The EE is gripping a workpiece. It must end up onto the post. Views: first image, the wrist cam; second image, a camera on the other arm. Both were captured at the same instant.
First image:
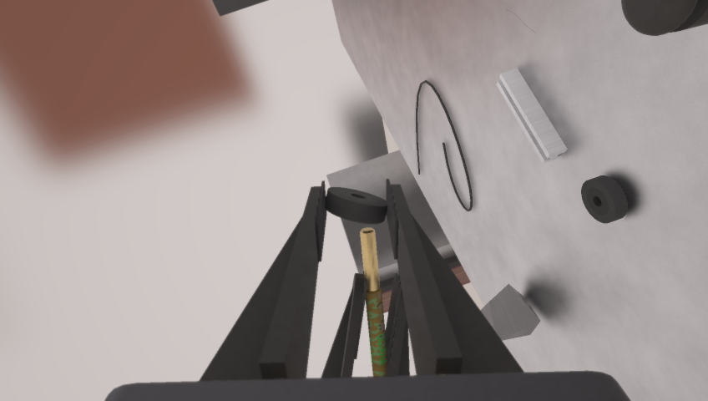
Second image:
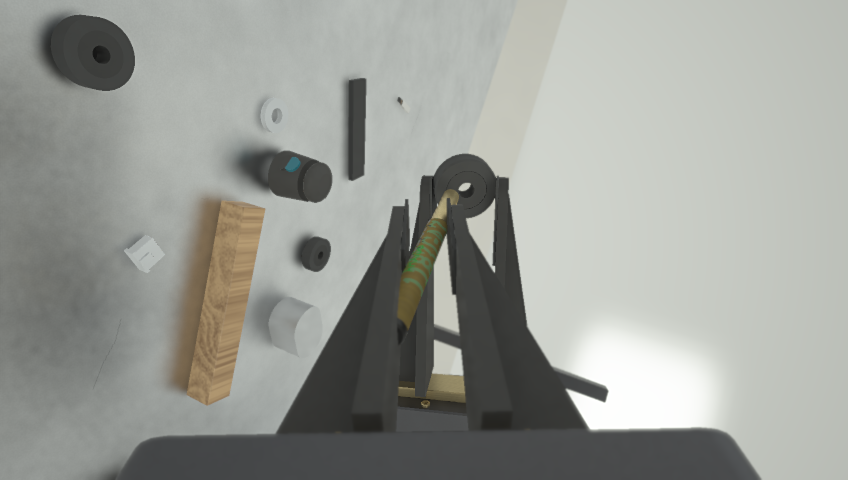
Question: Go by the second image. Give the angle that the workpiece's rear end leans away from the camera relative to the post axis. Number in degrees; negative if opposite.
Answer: 7

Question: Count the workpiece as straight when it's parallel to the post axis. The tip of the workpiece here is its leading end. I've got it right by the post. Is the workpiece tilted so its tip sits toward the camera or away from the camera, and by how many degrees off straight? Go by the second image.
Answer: Tip toward the camera, 7°

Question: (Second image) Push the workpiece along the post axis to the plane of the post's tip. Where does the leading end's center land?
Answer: (463, 197)

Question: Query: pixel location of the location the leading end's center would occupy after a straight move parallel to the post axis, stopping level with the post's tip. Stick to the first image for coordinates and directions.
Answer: (355, 230)

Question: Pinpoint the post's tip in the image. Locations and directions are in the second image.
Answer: (451, 195)

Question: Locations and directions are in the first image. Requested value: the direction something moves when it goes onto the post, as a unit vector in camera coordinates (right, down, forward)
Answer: [0.10, 0.97, 0.21]

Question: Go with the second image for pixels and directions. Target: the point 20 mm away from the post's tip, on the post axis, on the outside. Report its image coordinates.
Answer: (458, 180)

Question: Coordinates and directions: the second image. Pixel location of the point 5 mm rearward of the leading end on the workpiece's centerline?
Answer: (464, 186)

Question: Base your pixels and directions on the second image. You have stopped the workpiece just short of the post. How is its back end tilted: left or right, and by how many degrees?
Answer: Left, 18°

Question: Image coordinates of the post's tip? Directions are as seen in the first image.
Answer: (367, 229)

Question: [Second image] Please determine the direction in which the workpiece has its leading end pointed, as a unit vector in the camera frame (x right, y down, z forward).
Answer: [0.11, 0.47, -0.88]

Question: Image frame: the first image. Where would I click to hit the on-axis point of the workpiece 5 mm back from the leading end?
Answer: (356, 204)

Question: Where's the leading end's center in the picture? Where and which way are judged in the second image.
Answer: (466, 190)

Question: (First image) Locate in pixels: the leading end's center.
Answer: (353, 213)
